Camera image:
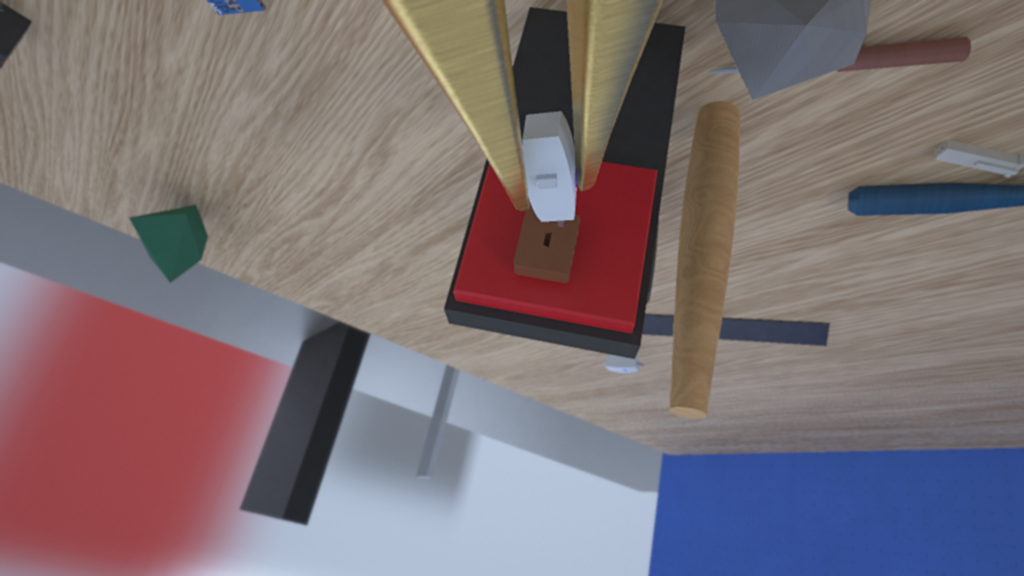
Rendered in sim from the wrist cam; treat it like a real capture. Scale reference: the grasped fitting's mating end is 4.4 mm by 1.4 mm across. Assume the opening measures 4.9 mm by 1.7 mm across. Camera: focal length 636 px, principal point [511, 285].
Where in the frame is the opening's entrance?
[547, 239]
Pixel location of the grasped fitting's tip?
[561, 221]
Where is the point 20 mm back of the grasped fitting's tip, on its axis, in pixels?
[549, 162]
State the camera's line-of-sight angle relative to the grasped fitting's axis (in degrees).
45
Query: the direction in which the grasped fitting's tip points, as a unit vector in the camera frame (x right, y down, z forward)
[0.20, 0.63, 0.75]
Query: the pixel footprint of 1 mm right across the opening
3.6
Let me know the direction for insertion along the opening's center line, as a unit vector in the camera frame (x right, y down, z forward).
[0.04, 0.42, 0.90]
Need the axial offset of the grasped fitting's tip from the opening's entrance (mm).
10
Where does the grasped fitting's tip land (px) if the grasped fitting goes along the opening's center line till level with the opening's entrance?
[560, 240]
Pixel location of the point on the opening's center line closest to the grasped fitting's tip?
[547, 220]
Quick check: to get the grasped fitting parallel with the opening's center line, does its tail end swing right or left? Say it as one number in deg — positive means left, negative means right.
-10
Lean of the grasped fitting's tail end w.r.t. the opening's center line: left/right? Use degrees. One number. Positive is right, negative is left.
-10
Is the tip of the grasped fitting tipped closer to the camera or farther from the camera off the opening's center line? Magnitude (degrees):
14° closer
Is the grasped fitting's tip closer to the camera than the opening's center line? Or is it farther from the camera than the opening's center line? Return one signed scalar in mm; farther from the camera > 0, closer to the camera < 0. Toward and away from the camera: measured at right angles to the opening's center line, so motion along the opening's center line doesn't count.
0
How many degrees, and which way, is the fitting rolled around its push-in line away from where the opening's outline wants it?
8° counterclockwise.
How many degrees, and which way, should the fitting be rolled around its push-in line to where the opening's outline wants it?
8° clockwise.
